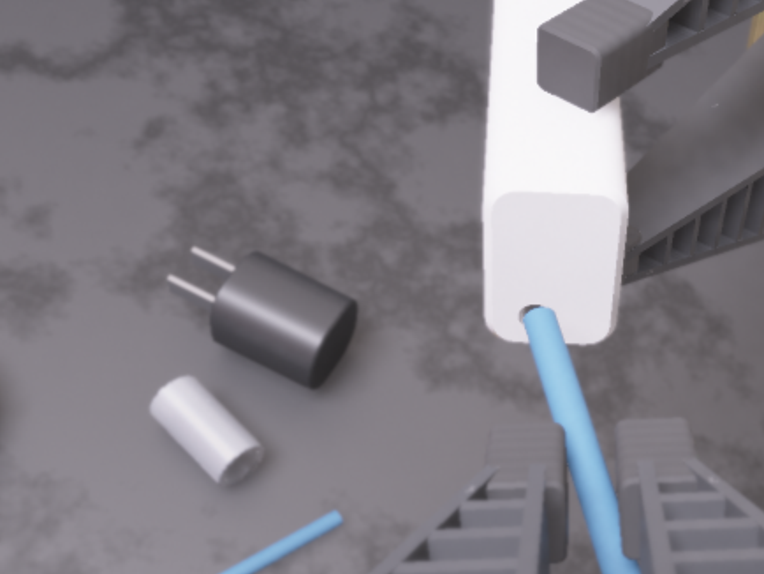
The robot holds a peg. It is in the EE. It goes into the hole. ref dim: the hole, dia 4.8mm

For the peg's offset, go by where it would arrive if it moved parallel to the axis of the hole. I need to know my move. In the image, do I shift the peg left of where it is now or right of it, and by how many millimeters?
Left of it, 0.6 mm
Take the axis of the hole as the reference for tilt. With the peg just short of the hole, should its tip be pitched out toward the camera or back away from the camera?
Back away from the camera
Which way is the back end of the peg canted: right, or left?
It's canted right.
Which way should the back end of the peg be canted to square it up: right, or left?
It should be canted left.
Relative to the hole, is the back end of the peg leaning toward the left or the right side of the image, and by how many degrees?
Toward the right side, 14.9 degrees
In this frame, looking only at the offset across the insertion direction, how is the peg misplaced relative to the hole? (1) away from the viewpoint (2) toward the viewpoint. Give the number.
2
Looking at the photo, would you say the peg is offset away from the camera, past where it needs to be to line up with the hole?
No
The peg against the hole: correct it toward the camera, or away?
away
